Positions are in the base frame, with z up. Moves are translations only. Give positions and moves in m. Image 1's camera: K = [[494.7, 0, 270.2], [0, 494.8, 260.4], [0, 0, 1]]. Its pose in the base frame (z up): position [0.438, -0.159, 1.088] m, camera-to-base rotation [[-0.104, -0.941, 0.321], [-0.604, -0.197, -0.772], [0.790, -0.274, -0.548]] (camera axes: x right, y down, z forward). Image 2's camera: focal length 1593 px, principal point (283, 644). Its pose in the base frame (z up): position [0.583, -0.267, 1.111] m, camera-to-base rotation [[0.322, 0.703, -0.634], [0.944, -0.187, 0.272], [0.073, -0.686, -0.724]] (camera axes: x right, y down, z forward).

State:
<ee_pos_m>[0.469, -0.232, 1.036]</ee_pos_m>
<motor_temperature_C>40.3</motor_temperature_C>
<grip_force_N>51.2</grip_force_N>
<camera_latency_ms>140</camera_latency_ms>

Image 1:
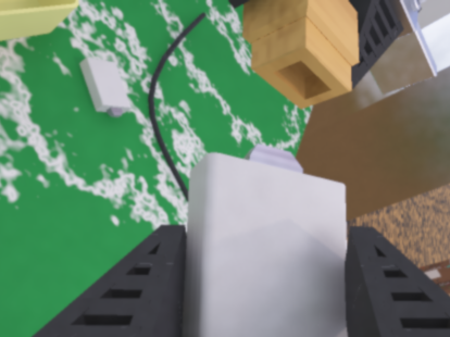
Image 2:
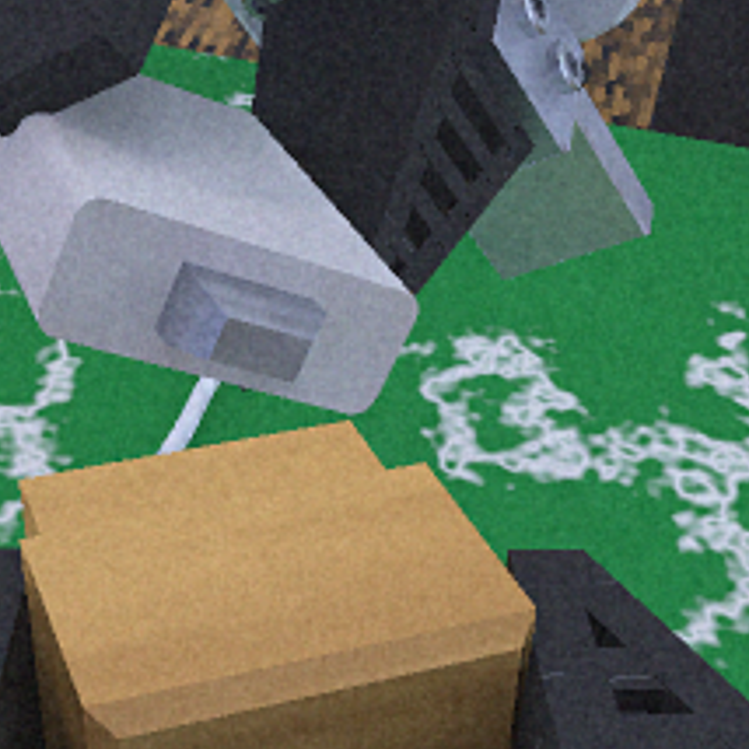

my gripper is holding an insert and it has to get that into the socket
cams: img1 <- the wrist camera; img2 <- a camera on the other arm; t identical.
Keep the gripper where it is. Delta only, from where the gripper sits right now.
[0.000, 0.000, 0.000]
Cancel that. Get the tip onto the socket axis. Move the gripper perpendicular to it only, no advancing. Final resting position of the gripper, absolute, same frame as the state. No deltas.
[0.469, -0.244, 1.036]
